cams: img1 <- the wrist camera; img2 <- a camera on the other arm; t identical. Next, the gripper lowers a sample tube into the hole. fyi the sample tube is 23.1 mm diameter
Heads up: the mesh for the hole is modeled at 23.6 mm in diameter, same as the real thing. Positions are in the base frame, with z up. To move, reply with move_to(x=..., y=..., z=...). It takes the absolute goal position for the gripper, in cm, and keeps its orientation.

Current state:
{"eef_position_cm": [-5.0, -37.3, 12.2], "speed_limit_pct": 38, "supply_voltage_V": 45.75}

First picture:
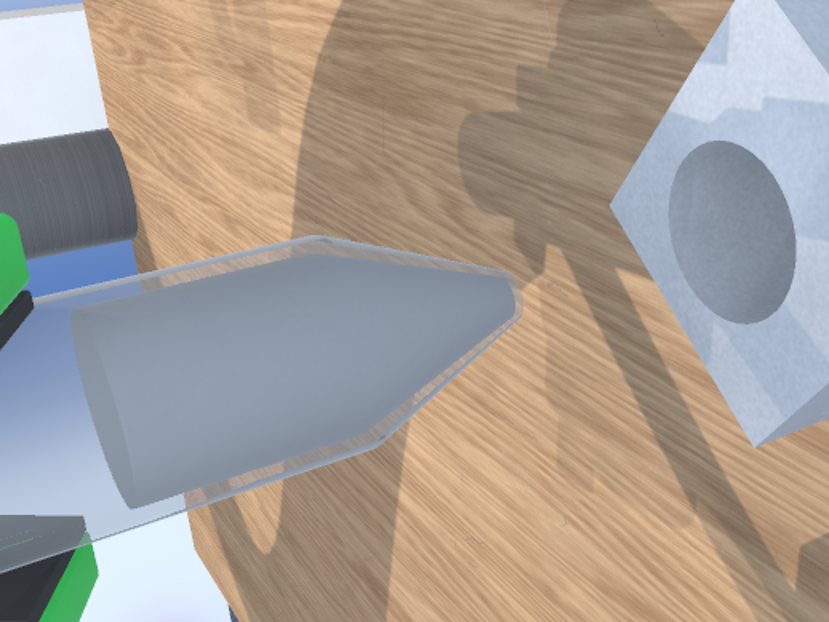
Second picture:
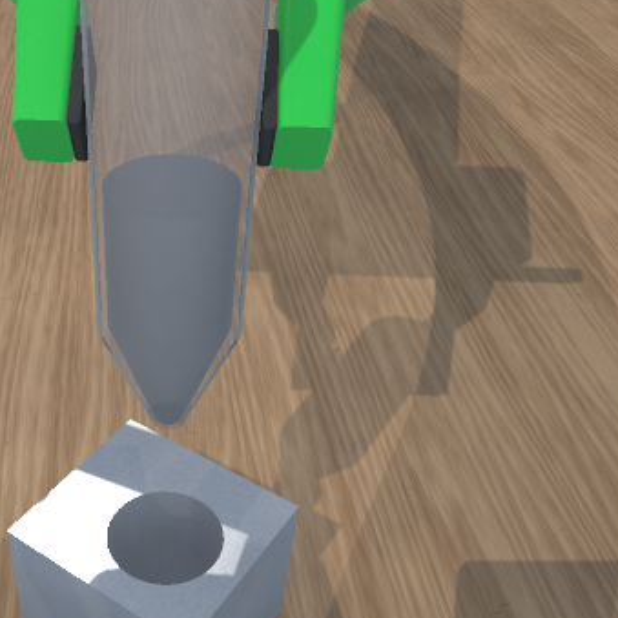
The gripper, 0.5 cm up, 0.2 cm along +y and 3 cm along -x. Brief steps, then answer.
Now at [-5.0, -37.3, 12.2]
Move by [-3.0, 0.2, 0.5]
x: -5.0 - 3.0 = -8.0
y: -37.3 + 0.2 = -37.1
z: 12.2 + 0.5 = 12.7
Final answer: move_to(x=-8.0, y=-37.1, z=12.7)
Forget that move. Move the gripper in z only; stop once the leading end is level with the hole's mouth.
move_to(x=-5.0, y=-37.3, z=9.0)
